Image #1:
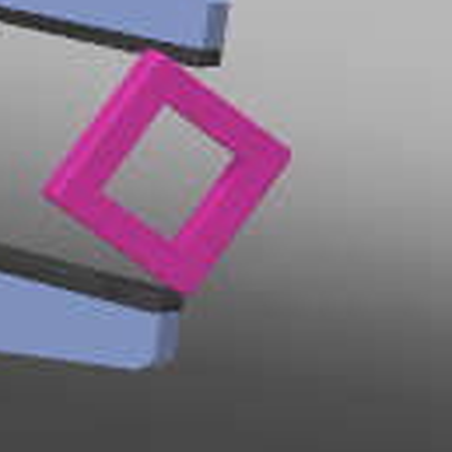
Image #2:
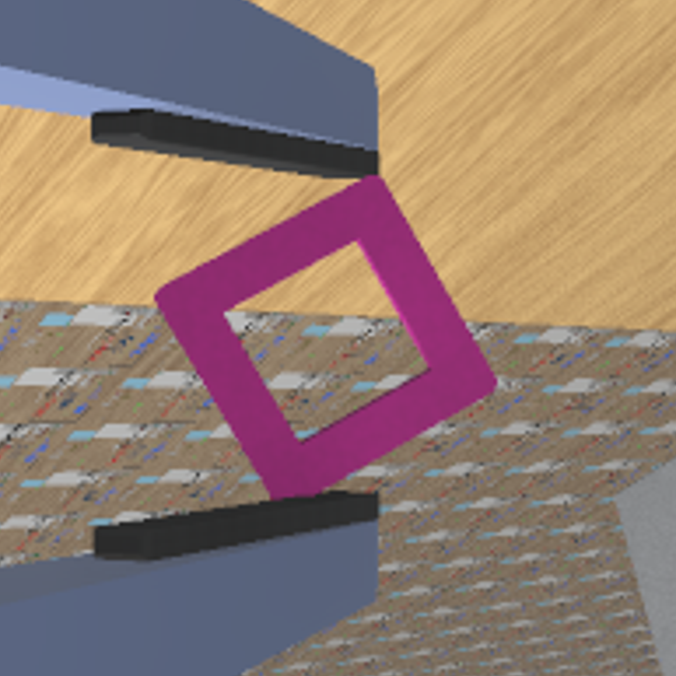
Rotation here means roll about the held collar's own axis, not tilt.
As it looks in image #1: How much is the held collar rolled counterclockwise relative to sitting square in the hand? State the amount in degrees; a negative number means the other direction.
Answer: -29
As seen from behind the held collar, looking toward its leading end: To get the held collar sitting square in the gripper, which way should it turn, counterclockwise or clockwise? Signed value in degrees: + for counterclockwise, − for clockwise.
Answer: -29
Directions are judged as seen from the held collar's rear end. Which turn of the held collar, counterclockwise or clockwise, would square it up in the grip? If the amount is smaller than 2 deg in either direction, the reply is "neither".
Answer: clockwise
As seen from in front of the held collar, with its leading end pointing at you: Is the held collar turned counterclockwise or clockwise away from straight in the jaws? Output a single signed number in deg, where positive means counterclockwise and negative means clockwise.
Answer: -29
